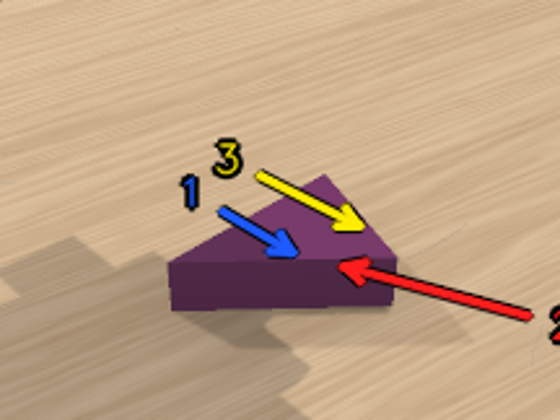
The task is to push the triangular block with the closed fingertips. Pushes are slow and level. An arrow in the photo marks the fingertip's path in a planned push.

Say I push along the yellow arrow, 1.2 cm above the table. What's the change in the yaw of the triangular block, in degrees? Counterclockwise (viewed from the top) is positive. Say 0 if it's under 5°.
-54
